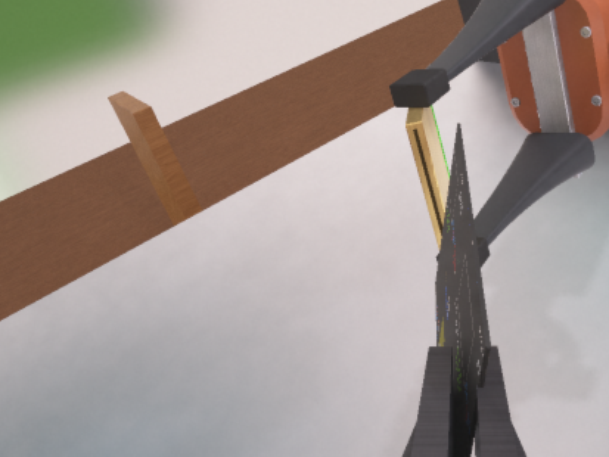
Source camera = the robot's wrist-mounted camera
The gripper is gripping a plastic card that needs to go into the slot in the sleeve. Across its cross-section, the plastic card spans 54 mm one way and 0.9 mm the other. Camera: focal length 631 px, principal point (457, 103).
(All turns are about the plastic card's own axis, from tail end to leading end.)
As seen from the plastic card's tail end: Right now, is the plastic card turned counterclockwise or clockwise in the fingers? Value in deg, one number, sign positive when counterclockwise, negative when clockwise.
-8

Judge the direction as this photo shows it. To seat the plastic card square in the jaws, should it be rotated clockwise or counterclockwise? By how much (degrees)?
counterclockwise, 8 degrees

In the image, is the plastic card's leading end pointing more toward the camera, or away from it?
away

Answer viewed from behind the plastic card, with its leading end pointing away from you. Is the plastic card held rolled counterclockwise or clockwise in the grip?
clockwise
